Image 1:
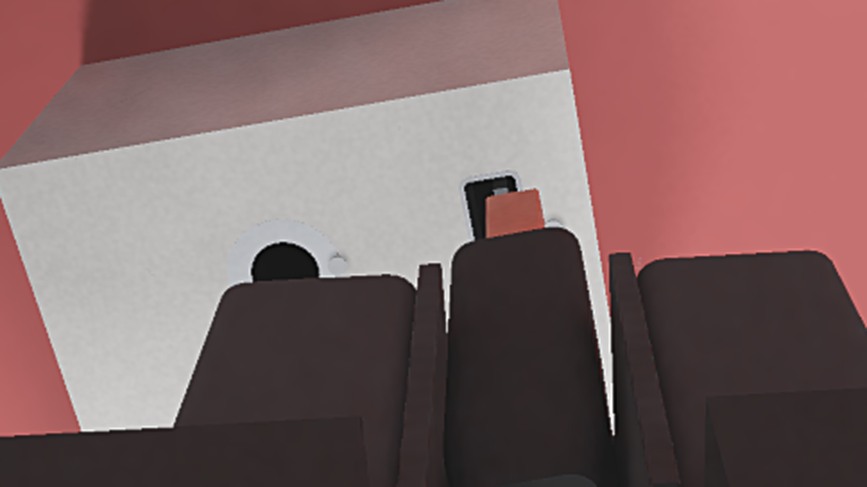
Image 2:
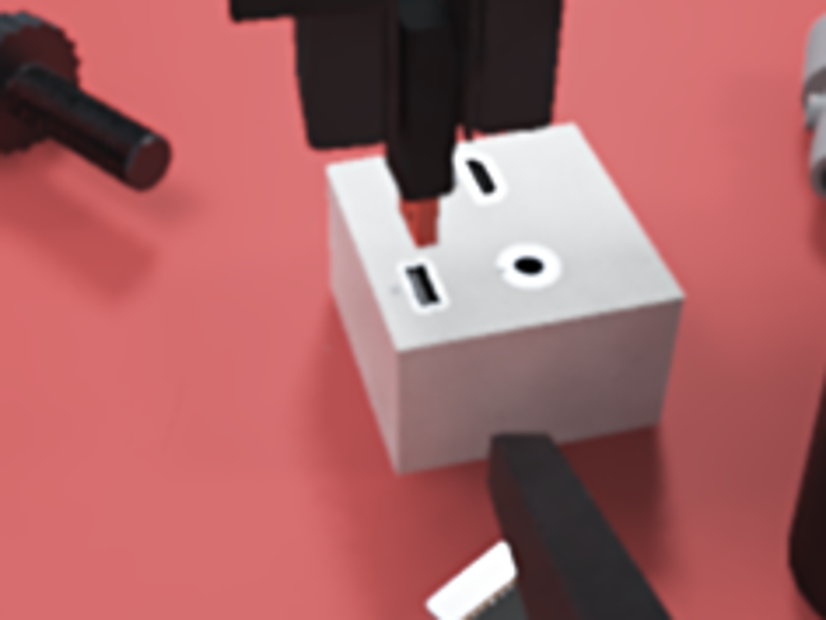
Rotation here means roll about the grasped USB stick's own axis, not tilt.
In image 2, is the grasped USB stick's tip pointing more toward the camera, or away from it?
away
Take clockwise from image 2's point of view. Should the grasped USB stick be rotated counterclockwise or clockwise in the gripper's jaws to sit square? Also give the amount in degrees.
clockwise, 8°
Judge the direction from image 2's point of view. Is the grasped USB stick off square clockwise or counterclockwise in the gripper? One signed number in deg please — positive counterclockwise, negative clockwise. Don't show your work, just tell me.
8
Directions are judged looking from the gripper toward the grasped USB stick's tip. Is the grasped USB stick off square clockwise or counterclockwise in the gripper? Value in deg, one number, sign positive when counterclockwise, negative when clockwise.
8
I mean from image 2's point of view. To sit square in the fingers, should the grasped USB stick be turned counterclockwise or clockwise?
clockwise
